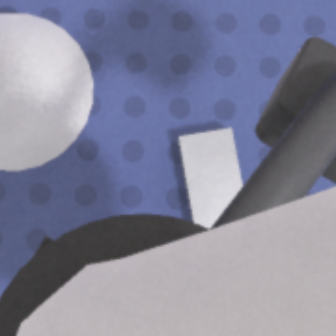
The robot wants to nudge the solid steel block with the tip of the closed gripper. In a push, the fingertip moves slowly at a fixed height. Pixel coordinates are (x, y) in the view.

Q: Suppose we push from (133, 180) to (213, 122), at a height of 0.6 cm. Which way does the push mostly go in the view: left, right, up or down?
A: right

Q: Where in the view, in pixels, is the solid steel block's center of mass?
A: (213, 183)

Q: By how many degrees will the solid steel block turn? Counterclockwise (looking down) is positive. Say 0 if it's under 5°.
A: -51
